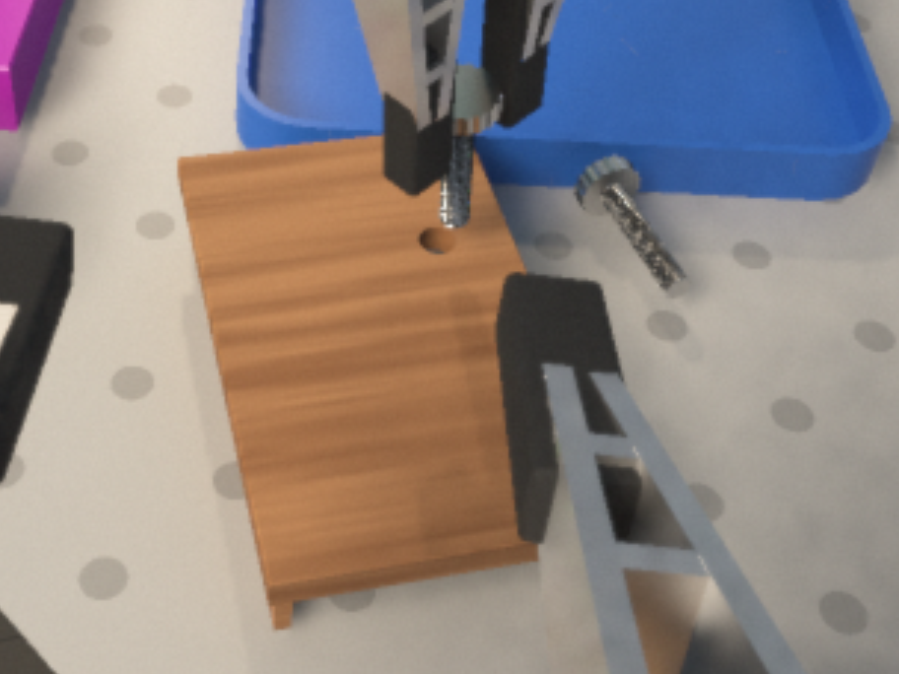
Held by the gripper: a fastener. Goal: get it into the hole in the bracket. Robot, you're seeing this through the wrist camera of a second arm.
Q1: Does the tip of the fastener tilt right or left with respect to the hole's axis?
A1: Right
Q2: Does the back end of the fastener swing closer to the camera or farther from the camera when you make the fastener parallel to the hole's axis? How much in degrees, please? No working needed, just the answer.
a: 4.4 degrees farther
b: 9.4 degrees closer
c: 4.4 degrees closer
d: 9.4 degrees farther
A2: a
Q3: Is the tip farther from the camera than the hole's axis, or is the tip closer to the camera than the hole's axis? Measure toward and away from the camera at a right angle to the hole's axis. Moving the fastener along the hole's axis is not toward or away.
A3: Closer
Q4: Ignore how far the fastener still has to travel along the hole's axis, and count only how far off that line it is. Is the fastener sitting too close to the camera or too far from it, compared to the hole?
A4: Too close
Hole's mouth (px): [437, 240]
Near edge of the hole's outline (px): [435, 253]
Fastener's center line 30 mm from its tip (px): [460, 108]
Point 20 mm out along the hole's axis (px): [448, 167]
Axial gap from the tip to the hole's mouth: 9 mm
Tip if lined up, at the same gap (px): [441, 208]
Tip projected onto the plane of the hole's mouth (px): [449, 249]
